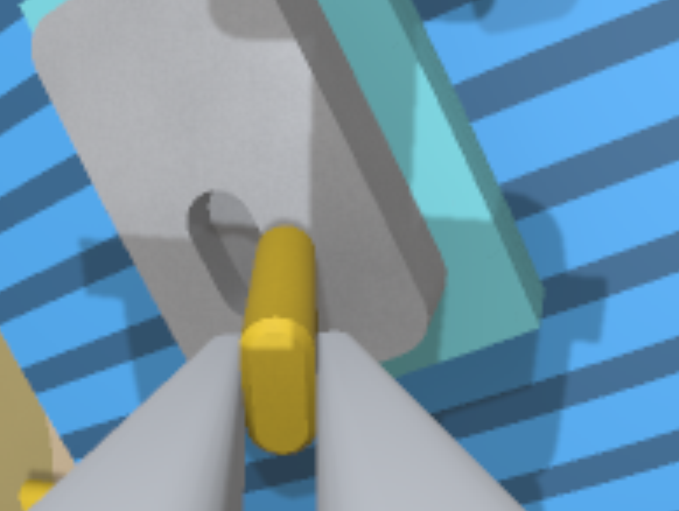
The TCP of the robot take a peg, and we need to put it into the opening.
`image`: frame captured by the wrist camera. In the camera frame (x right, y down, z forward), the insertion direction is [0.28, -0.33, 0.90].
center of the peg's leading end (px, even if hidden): (287, 282)
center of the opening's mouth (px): (235, 256)
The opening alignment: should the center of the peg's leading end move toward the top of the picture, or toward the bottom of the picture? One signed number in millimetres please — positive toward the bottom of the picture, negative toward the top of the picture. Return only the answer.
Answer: -3
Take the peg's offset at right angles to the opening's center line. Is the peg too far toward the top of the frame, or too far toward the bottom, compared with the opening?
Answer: Too far toward the bottom
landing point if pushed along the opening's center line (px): (290, 278)
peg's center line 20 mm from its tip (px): (282, 347)
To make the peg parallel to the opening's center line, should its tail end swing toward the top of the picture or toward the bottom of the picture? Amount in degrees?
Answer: 3° up
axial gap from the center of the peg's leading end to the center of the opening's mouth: 1 mm
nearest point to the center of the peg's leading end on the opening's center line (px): (232, 258)
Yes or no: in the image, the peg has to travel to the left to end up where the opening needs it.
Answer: Yes
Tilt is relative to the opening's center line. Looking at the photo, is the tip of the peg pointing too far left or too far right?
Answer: It's pointing too far left.
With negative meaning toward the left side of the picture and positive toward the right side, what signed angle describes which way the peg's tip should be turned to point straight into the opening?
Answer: +17°
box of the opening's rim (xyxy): [187, 190, 285, 318]
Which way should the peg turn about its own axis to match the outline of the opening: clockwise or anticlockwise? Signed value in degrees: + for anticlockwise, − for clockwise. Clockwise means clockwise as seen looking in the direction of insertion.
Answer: 26
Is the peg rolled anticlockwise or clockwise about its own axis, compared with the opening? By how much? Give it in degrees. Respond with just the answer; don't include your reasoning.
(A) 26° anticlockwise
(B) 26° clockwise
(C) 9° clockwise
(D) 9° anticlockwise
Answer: B
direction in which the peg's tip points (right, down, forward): [-0.01, -0.39, 0.92]
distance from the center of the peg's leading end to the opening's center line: 9 mm
